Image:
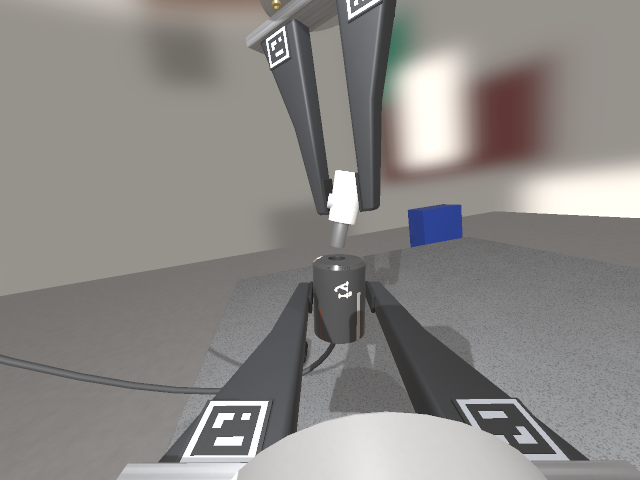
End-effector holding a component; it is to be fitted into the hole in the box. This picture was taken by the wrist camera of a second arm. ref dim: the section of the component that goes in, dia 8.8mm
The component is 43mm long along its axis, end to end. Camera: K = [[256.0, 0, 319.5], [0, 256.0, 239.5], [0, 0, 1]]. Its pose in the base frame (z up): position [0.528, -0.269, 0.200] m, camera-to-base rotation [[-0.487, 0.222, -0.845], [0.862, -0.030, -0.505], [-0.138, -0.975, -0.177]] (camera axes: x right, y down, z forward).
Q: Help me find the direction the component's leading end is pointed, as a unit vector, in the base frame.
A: [0.16, -0.27, -0.95]
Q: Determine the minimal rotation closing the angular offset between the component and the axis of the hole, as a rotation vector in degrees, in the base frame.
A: [10, 6, 0]
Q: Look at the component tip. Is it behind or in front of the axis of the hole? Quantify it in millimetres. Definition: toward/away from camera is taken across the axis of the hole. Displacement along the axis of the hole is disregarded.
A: Can't tell exactly from this view: somewhere between 0.0 mm and 11.0 mm behind. I'd look again from closer, or from another side.
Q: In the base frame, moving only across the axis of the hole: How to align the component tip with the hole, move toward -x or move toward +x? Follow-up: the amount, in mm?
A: +x, 2.5 mm
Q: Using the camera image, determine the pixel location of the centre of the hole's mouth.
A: (336, 258)
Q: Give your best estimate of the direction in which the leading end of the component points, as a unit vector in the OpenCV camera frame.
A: [-0.18, 0.97, 0.17]
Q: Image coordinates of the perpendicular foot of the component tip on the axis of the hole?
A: (336, 247)
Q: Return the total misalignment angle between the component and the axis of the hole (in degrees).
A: 11.2°
